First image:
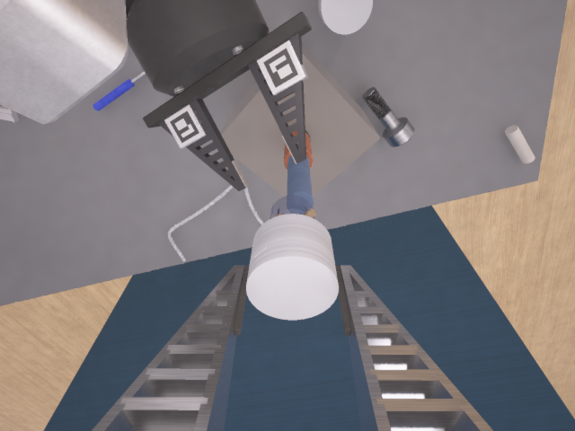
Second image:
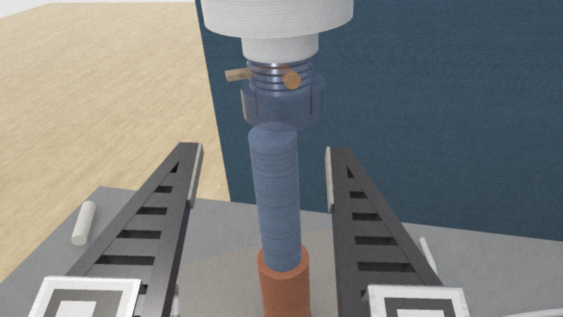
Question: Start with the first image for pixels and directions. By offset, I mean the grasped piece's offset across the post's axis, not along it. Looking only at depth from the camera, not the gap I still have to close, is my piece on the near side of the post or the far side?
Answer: It's on the far side.

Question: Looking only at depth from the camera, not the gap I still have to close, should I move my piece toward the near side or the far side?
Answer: Toward the near side.

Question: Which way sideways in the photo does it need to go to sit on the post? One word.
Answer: right

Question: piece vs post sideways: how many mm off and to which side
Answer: 5 mm, left

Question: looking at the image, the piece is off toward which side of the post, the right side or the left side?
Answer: the left side
